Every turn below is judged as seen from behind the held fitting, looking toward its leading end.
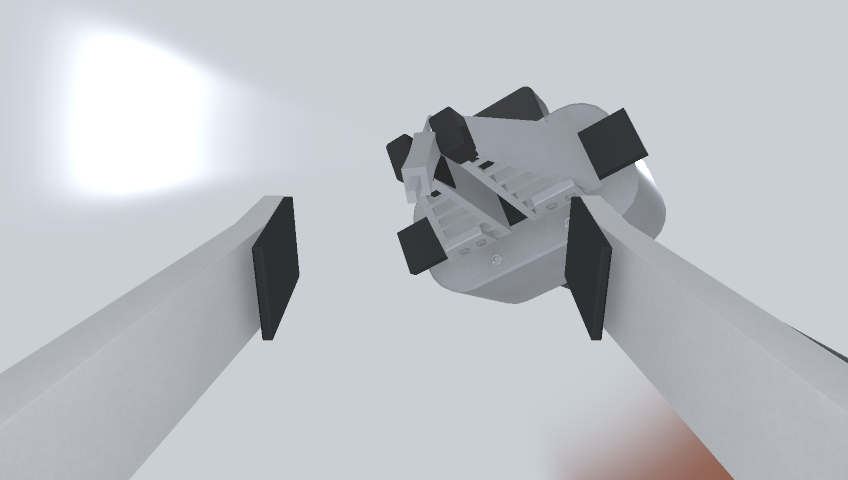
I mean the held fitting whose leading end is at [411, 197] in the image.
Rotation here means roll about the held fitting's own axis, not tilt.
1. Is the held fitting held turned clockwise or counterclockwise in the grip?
counterclockwise
